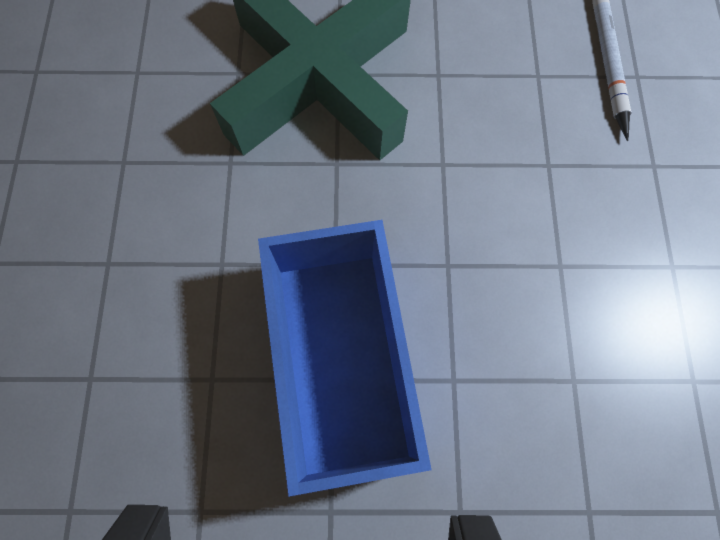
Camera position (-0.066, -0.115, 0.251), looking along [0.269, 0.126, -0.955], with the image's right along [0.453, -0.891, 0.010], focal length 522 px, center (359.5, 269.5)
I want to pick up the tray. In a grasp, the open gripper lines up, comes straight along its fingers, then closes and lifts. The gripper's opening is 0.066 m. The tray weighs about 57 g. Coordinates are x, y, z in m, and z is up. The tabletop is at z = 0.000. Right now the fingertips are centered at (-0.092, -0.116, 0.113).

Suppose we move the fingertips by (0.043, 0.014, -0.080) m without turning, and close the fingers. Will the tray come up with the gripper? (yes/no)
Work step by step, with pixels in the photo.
Open fingertips: (265, 374) and (425, 379)
Their height above the table: 0.033 m
Way in: clear.
The fingers overlap it by 0.016 m from their tips.
Width at the pads: 0.058 m
Once gripped, the pads press on it about 10° from head-on.
Weight: about 57 g
Center of mass: (340, 355)
The pads can hold that.
Answer: yes

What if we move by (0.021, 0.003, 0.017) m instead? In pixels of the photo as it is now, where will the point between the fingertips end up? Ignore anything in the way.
(337, 448)

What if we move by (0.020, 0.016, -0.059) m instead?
(310, 428)

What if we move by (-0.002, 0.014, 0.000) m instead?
(253, 513)
